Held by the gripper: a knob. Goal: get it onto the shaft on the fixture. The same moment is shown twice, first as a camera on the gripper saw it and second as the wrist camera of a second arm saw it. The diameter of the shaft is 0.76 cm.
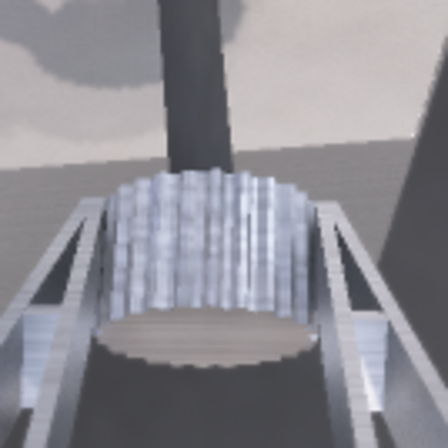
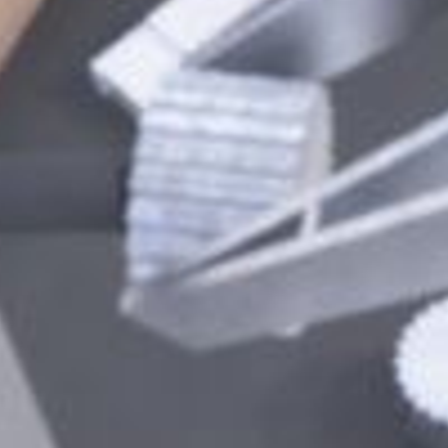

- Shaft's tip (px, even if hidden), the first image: (202,186)
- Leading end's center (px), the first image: (211,209)
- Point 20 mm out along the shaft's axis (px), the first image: (216,357)
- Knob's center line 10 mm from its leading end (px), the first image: (208,294)
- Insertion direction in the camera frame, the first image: [-0.12, -0.84, 0.53]
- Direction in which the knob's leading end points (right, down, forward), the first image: [-0.01, -0.85, 0.52]
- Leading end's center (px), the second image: (157,193)
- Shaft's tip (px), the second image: (130,194)
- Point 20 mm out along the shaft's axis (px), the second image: (336,195)
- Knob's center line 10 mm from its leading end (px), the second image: (259,205)
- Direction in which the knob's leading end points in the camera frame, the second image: [-0.99, -0.11, 0.04]
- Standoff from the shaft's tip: 0.002 m
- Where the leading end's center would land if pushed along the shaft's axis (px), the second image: (132,193)
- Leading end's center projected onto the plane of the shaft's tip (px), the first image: (209,190)
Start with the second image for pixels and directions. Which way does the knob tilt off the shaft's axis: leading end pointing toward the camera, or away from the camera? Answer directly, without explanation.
Away
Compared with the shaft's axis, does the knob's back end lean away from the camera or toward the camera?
Toward
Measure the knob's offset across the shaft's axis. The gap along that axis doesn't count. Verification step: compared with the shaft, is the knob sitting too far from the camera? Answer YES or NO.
YES
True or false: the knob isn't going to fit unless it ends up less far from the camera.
True
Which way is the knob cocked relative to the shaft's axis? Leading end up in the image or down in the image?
Up
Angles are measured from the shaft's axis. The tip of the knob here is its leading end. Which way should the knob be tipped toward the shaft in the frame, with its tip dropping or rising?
dropping
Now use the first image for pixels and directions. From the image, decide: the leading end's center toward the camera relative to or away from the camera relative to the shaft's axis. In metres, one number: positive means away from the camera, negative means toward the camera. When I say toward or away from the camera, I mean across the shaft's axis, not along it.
+0.001
